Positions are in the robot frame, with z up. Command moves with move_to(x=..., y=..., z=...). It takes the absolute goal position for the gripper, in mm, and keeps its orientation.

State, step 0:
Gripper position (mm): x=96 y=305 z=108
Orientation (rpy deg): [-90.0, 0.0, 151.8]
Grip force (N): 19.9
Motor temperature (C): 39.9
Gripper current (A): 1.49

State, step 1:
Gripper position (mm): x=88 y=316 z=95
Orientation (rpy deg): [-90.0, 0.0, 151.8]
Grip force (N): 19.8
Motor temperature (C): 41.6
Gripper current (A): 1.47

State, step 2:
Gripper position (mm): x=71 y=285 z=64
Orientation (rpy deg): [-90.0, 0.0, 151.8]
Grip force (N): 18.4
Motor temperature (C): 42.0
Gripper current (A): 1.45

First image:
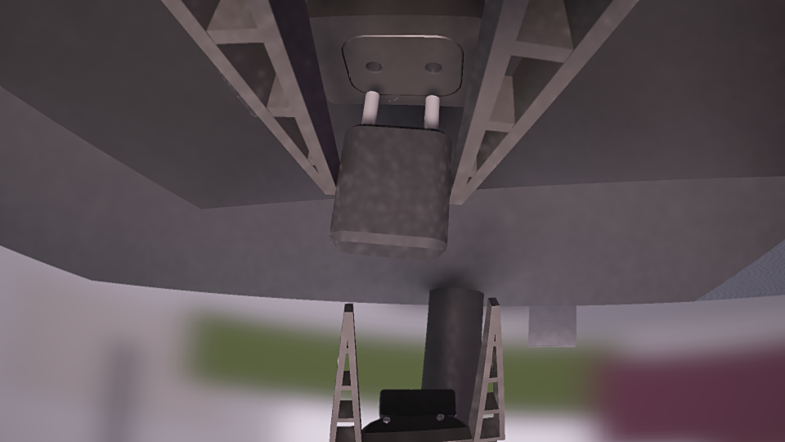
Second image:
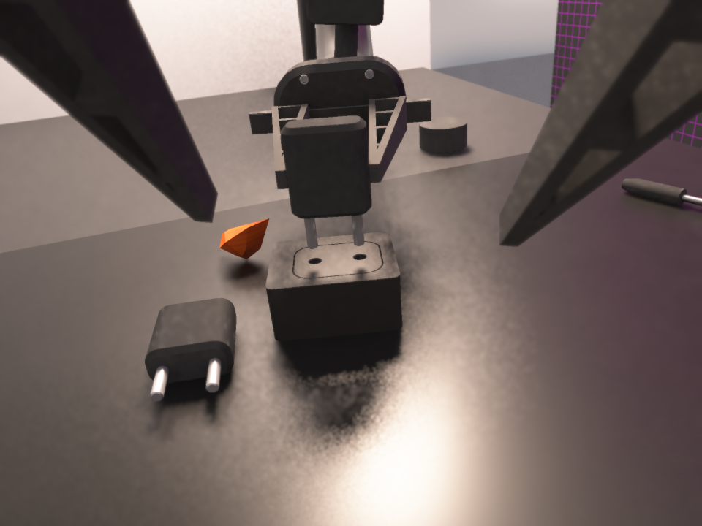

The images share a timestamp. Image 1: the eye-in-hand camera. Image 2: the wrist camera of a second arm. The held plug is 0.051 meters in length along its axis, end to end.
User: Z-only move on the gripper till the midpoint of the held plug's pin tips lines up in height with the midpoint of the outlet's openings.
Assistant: move_to(x=71, y=285, z=56)
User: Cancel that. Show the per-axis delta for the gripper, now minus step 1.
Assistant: x=-17 y=-31 z=-31
